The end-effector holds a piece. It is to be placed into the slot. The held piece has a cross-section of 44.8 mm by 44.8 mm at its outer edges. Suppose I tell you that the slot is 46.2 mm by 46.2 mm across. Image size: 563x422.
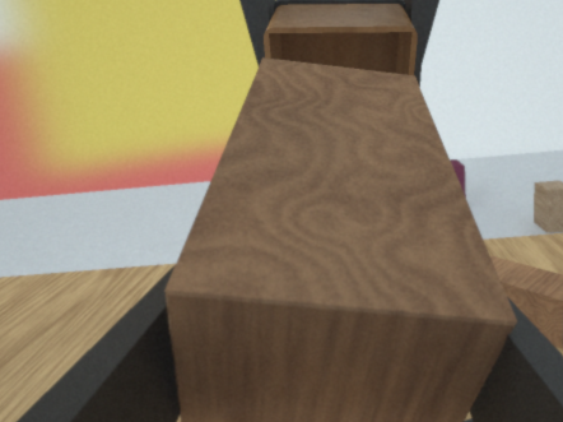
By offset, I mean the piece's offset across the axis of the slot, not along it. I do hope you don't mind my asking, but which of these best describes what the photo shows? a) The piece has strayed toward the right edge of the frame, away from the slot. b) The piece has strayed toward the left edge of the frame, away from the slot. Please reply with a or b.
b

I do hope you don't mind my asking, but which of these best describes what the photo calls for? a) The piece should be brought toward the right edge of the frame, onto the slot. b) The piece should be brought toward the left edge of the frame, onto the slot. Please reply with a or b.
a

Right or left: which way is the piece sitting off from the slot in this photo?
left

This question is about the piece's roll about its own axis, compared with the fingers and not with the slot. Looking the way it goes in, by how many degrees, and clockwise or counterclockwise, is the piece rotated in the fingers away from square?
It's rotated 6° clockwise away from square.

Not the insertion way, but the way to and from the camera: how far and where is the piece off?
4 mm too far from the camera

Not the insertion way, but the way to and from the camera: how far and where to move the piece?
4 mm closer to the camera

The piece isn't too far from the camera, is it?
Yes, it is.

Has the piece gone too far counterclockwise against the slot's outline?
No

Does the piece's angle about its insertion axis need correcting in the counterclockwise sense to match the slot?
Yes.
